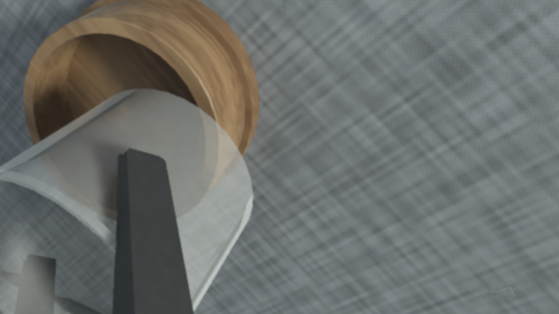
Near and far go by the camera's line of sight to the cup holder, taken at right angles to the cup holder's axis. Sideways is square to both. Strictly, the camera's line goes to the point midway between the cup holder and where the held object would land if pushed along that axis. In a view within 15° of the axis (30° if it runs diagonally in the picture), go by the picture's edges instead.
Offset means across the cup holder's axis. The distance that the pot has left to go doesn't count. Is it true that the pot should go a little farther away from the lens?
Yes

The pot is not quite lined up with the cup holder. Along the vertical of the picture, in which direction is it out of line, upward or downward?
Downward

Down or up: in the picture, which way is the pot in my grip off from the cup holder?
down

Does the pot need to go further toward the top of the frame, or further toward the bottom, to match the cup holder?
Further toward the top

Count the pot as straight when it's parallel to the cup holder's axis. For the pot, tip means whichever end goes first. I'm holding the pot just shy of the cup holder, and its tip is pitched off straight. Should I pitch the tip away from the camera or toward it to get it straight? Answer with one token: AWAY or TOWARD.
AWAY

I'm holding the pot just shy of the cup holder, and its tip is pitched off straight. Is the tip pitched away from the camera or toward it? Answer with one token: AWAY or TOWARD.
TOWARD

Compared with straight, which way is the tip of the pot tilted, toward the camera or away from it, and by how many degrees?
Toward the camera, 9°
